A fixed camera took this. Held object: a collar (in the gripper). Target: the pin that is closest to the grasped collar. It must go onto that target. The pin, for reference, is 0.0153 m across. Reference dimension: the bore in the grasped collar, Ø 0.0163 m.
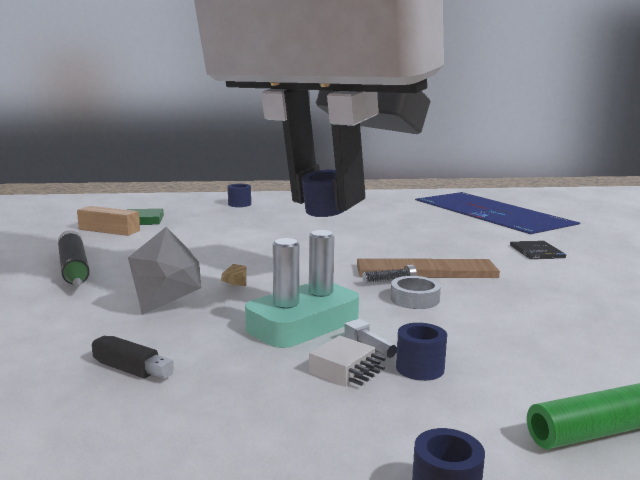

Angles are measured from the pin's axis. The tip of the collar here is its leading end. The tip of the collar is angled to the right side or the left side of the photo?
It is angled to the right side.
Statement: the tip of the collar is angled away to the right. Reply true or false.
true
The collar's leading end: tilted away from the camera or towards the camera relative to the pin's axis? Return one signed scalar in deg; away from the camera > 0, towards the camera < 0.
+7
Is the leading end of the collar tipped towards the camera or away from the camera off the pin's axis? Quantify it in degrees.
7° away
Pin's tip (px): (321, 232)
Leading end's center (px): (326, 209)
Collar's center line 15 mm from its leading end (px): (323, 185)
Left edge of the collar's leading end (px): (305, 211)
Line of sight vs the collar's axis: 69°
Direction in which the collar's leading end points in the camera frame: [0.10, 0.91, 0.40]
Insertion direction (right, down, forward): [-0.01, 0.96, 0.29]
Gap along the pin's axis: 13.8 mm
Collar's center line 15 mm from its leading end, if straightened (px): (326, 184)
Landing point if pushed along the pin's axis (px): (326, 231)
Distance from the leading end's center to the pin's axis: 3.8 mm
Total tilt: 10°
